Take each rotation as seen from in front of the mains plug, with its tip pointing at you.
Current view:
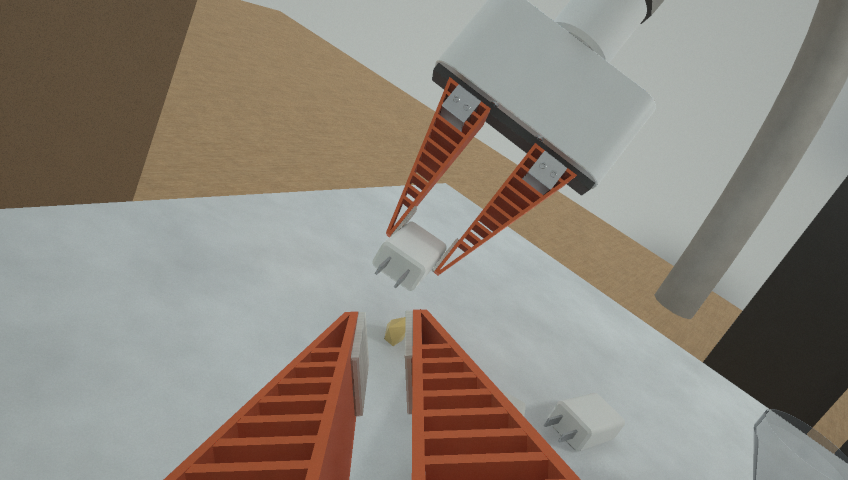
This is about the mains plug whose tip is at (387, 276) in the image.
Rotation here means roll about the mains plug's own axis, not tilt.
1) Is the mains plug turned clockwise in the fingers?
no
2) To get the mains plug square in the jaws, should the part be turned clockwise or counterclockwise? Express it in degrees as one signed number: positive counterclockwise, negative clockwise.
-4.7
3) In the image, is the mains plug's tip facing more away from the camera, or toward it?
toward
